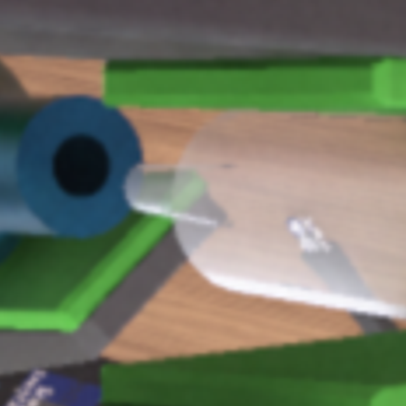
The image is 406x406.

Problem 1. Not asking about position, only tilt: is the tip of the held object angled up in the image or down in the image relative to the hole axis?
Up
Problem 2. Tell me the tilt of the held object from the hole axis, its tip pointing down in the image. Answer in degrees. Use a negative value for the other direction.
-1.8
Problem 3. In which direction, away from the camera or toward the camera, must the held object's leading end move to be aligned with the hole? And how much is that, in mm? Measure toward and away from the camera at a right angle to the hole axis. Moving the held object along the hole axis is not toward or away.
Toward, 1.5 mm
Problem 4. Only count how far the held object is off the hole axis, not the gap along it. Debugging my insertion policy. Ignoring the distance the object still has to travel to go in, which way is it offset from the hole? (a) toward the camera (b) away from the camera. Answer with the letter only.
b
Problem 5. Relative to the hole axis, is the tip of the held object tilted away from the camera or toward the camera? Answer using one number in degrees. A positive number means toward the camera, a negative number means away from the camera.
-0.7
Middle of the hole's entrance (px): (81, 166)
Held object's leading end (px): (145, 187)
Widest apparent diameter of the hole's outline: 65 px
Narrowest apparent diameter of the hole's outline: 58 px
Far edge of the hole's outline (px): (110, 167)
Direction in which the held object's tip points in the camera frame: [-0.61, -0.04, 0.79]
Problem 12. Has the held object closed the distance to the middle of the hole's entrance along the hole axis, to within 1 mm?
No
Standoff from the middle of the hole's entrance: 6.3 mm
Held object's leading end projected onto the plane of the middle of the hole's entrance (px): (100, 185)
